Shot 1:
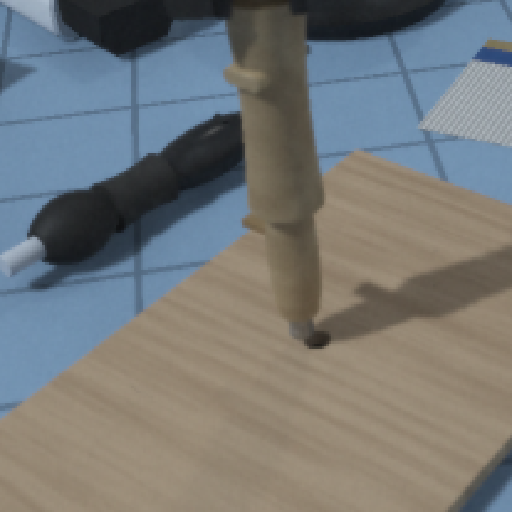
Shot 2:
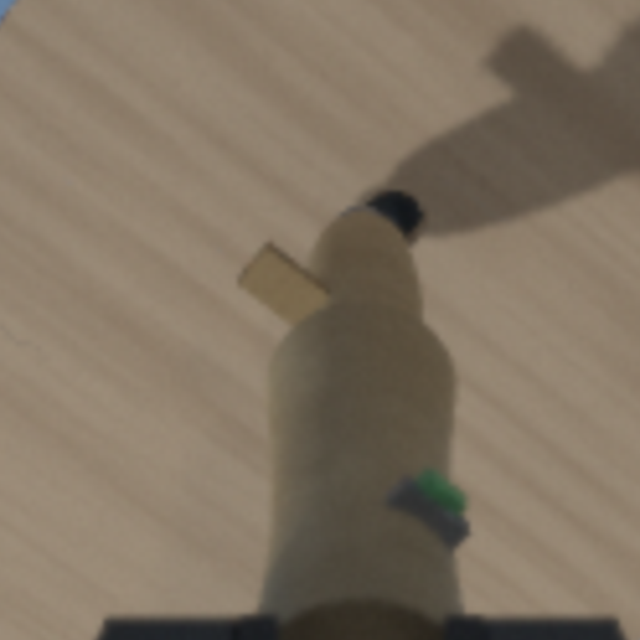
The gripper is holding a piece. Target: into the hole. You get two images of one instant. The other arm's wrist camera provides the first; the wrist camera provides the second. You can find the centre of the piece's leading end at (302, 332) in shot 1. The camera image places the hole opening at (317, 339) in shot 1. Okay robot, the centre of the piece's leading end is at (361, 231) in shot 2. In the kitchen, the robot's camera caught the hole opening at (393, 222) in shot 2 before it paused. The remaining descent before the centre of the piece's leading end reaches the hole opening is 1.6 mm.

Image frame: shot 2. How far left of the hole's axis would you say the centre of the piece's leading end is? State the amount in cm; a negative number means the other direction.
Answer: 0.2
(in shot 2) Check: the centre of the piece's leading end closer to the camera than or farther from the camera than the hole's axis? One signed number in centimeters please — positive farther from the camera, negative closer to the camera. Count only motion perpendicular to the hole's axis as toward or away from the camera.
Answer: 0.0
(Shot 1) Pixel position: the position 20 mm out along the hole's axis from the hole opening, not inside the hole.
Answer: (305, 233)
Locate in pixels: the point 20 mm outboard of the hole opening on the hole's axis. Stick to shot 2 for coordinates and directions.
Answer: (397, 347)
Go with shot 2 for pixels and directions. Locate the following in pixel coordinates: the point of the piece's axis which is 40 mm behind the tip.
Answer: (361, 522)
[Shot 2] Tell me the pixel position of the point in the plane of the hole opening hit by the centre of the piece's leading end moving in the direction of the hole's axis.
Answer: (361, 222)
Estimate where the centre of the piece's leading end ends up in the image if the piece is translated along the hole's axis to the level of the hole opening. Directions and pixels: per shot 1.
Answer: (303, 340)
